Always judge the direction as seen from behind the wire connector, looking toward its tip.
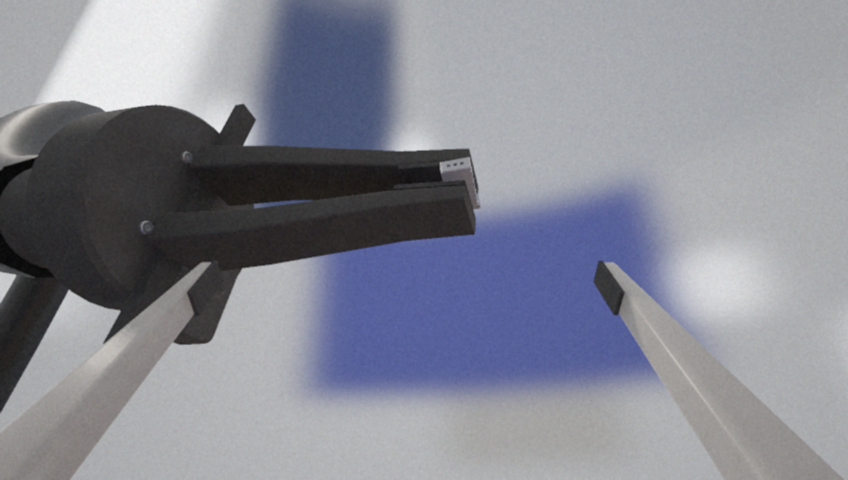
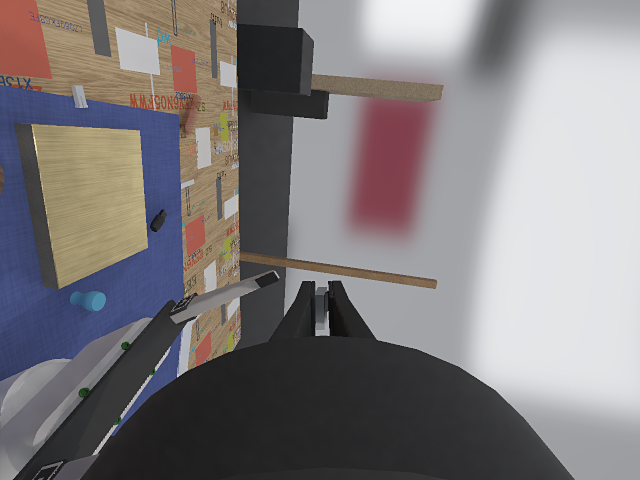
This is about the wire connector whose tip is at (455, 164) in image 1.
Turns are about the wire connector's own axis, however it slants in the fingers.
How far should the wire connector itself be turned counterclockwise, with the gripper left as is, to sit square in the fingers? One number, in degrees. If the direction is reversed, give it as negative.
10
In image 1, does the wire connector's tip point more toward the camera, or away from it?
Toward
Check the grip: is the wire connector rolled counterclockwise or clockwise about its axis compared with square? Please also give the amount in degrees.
Clockwise, 10°
